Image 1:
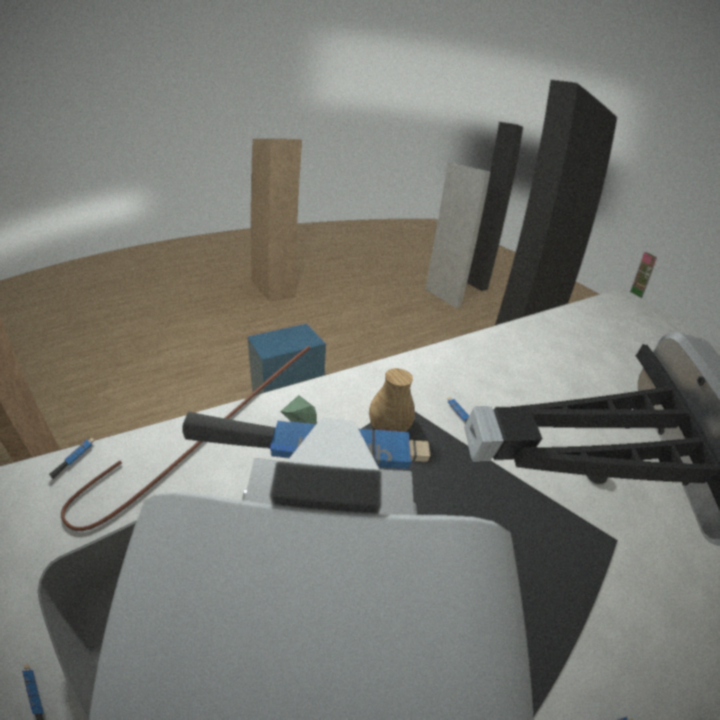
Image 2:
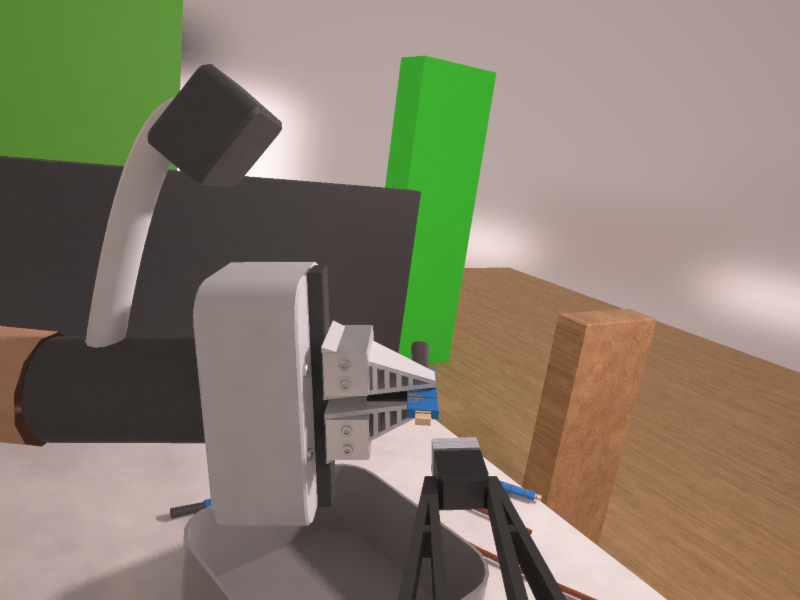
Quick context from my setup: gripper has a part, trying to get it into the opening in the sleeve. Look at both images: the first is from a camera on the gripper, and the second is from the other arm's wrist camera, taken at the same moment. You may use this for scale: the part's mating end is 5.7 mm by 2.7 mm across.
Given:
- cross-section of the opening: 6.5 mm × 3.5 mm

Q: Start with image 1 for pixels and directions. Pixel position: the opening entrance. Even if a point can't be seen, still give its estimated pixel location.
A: [472, 433]

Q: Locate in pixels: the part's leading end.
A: [427, 451]

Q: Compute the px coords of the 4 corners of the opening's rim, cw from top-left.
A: [472, 423], [476, 438], [473, 444], [469, 429]

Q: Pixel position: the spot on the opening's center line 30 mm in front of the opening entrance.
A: [385, 433]

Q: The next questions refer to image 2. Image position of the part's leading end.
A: [423, 422]

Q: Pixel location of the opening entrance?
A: [453, 453]

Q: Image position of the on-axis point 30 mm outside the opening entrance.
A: [443, 413]

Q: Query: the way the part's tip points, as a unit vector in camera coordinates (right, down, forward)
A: [-0.02, 0.27, -0.96]

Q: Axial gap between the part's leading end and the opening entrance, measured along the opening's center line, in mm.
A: 17.9 mm

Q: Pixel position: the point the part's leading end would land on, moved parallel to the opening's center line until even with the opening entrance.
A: [427, 446]

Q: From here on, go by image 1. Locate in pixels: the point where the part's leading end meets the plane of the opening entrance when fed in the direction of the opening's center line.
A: [481, 450]

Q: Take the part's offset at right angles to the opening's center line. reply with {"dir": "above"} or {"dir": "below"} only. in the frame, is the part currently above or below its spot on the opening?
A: {"dir": "below"}

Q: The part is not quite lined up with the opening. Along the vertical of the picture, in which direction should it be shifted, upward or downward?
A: Upward

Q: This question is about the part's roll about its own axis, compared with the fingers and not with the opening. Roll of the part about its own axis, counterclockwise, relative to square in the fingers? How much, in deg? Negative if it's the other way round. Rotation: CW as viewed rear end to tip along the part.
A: 4

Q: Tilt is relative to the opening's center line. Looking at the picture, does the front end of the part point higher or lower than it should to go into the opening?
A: lower

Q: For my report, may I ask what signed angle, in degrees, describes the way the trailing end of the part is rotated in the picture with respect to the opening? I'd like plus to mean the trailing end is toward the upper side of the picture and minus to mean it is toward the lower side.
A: +3°

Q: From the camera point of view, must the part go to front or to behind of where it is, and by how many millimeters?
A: To behind, 7.2 mm

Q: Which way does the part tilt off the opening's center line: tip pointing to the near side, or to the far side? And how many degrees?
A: near side, 1°

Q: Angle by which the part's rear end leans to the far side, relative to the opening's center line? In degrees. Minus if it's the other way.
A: 1
